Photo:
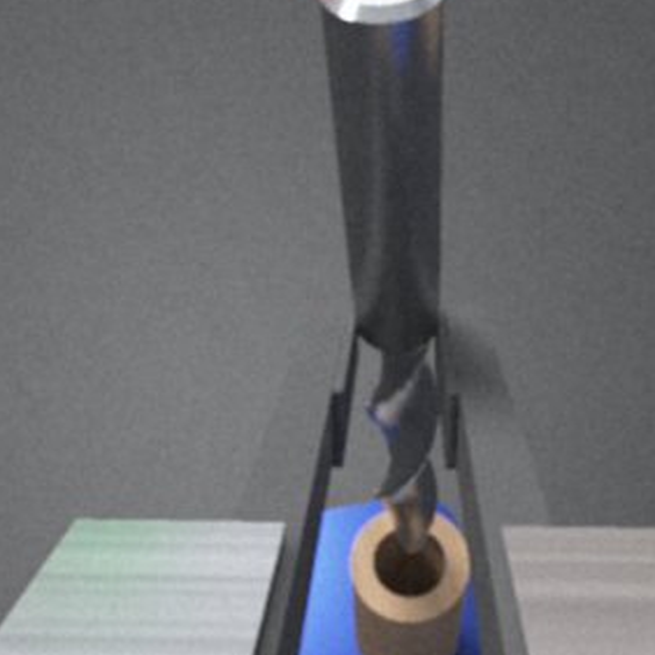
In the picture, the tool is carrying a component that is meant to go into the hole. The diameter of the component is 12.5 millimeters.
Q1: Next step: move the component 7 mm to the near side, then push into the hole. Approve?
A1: No. Swing the component's top 2.2° right and 2.8° to the far side, pivoting on its lower end. Then make that move, and push it straight in.
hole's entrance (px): [409, 561]
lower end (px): [407, 524]
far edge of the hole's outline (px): [411, 526]
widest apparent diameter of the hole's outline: 74 px
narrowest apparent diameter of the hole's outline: 71 px
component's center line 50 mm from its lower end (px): [400, 392]
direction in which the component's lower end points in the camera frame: [0.02, 0.66, 0.75]
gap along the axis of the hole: 2 mm
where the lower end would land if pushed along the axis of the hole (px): [407, 528]
